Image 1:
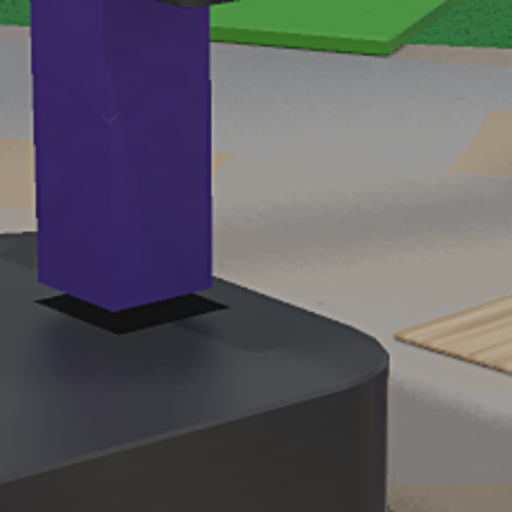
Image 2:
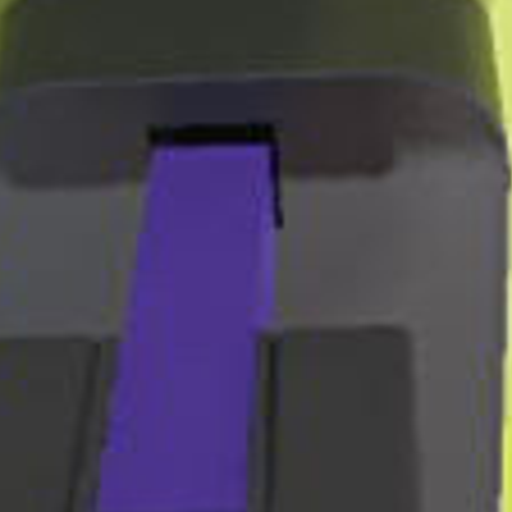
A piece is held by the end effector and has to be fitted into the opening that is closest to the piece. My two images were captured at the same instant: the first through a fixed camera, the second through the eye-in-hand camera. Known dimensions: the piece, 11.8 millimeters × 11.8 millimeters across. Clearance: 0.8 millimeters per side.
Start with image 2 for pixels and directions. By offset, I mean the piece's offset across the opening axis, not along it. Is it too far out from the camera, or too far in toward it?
Too far out from the camera, 0.7 mm.

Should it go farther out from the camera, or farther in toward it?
Farther in toward the camera, 0.7 mm.

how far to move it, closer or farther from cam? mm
closer, 0.7 mm
